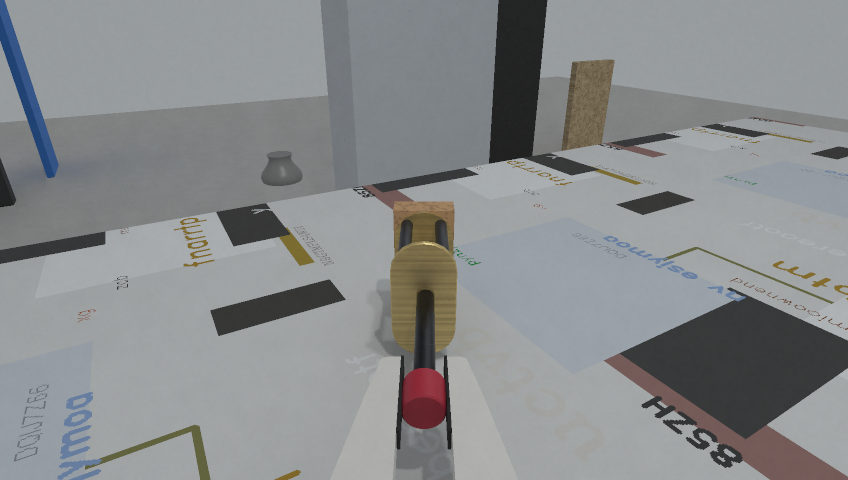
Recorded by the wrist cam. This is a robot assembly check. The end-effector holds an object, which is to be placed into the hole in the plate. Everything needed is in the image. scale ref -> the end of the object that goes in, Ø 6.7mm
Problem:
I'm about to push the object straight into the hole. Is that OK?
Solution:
Yes. It's lined up and straight, so guide it straight in.
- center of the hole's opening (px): [425, 294]
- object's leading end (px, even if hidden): [425, 296]
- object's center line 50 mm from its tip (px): [424, 389]
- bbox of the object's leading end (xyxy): [418, 290, 432, 302]
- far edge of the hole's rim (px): [425, 302]
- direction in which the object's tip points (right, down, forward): [0.01, -0.42, 0.91]
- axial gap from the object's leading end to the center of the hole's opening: 1 mm
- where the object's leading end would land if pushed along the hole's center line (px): [425, 294]
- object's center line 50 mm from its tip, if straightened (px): [425, 389]
